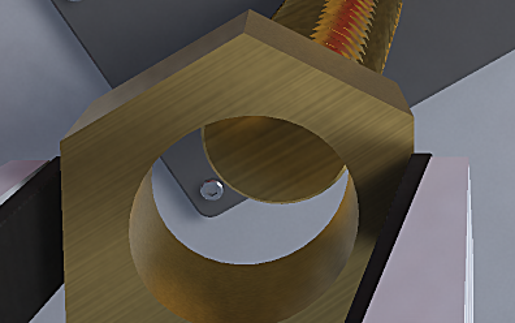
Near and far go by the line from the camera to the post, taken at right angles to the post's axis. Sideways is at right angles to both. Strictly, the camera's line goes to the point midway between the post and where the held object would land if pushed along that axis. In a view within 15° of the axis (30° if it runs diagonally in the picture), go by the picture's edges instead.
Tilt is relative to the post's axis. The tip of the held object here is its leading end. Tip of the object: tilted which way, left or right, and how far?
6° to the left

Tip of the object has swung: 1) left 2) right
1

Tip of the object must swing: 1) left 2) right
2

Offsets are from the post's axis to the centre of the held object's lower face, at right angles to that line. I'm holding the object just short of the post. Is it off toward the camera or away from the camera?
It's off toward the camera.

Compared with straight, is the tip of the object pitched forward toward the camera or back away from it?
The tip is pitched back away from the camera.

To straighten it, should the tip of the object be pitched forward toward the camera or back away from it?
The tip should be pitched forward toward the camera.

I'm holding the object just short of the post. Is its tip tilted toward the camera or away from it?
Away from the camera.
